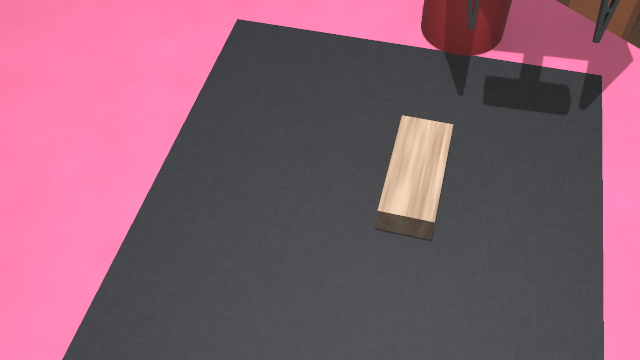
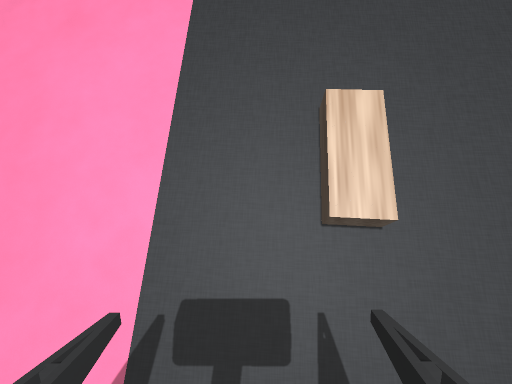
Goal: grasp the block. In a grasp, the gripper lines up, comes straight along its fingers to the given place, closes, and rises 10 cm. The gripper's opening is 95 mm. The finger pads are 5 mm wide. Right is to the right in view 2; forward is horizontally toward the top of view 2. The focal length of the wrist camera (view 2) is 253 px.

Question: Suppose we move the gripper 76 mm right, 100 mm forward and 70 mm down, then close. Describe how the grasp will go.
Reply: It's held firmly, and lifts cleanly.

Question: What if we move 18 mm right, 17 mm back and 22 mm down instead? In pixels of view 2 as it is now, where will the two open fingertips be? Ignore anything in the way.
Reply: [180, 352] and [398, 351]

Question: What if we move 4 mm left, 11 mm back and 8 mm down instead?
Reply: [118, 346] and [357, 344]

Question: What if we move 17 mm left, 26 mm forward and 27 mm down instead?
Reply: [125, 254] and [309, 251]

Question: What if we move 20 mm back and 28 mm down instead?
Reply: [146, 355] and [352, 354]
